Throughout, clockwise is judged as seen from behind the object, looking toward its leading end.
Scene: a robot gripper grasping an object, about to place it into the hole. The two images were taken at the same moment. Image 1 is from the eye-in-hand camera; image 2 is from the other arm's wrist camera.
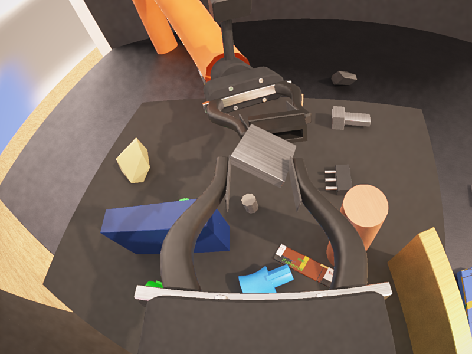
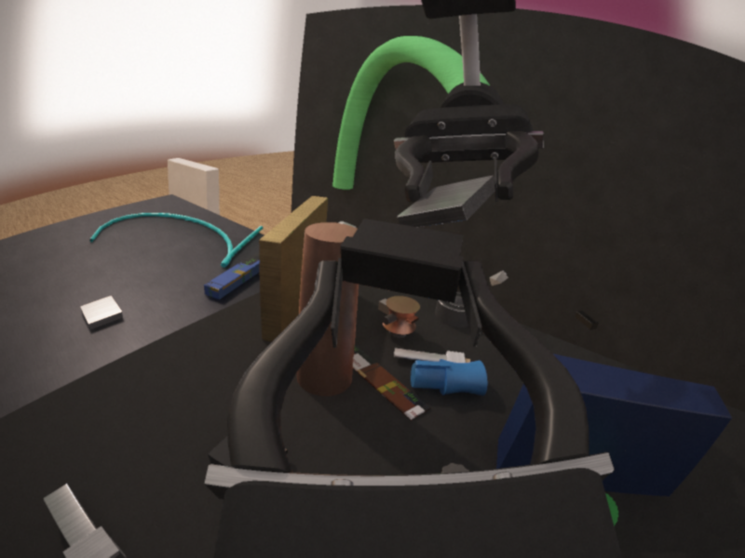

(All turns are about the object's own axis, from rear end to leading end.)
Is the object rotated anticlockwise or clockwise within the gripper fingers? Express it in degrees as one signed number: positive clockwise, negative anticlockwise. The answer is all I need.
16
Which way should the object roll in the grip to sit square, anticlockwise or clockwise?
anticlockwise
